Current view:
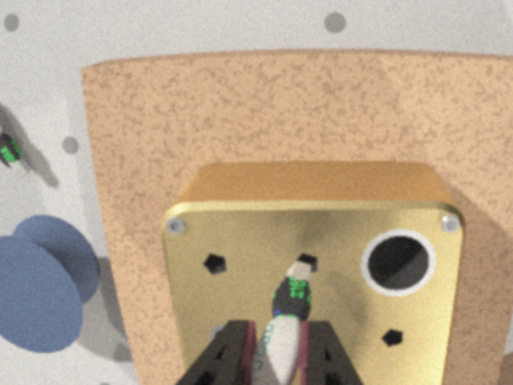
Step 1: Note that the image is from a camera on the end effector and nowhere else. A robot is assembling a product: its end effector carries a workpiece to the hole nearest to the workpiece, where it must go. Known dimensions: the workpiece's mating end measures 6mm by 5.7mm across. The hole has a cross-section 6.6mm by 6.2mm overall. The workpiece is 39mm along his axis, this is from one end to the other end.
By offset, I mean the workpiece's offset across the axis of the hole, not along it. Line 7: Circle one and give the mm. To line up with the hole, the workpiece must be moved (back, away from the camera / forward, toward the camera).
Back, away from the camera, 3.0 mm
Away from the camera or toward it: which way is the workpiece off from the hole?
toward
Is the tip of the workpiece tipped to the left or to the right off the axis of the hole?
Right
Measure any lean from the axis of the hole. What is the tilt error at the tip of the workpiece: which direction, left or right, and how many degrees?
Right, 7°
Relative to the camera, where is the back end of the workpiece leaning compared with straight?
Away from the camera
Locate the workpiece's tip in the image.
[300, 270]
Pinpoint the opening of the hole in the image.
[306, 264]
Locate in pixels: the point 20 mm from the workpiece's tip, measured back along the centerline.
[285, 325]
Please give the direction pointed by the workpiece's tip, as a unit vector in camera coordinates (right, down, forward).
[0.13, -0.56, 0.82]
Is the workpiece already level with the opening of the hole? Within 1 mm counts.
No
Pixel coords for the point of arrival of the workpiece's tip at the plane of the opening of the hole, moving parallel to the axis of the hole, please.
[302, 253]
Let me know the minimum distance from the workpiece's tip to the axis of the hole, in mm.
3.3
